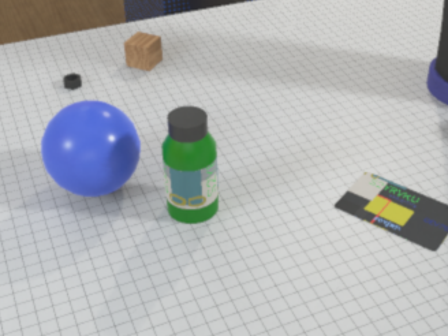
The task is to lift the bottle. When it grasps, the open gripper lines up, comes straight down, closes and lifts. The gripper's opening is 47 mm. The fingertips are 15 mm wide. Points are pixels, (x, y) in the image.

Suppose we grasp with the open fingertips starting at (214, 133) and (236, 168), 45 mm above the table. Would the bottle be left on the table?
Yes.
